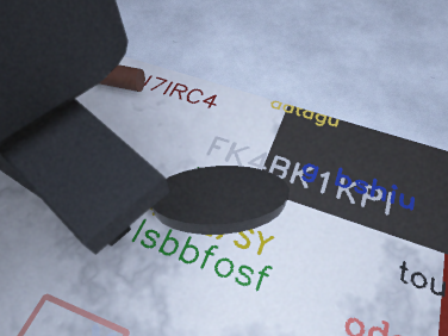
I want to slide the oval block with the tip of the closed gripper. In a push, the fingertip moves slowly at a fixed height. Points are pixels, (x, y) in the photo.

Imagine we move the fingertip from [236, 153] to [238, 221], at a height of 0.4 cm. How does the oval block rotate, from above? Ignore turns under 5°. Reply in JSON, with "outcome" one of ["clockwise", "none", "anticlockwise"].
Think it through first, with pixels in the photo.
In the photo, it goes mostly down.
The center of mass is at [219, 199].
The push's line passes right of the center of mass.
Pushing down, right of the center of mass, turns it clockwise.
Answer: {"outcome": "clockwise"}
